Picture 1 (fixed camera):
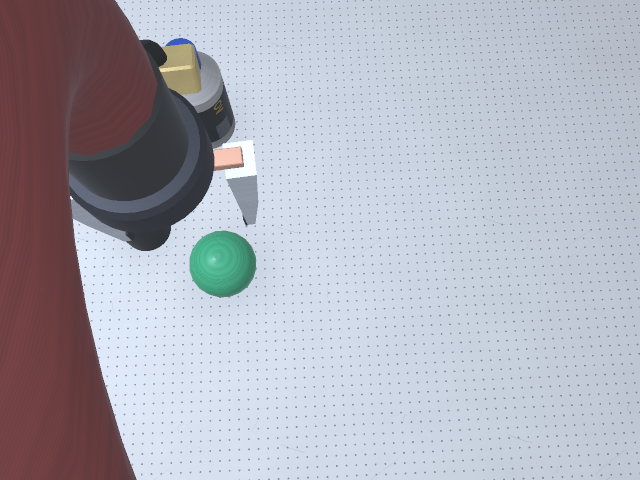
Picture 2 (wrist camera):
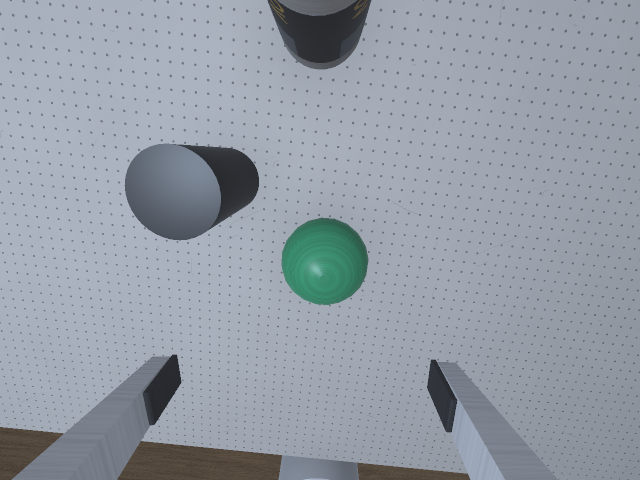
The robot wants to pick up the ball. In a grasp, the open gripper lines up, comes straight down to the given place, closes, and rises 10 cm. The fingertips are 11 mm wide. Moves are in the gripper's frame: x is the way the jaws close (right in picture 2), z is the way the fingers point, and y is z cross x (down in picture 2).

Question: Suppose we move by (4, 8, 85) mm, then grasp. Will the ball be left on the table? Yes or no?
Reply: Yes

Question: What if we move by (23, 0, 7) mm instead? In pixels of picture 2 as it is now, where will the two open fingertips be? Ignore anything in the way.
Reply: (255, 356) and (490, 360)

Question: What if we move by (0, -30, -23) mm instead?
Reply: (112, 332) and (479, 339)
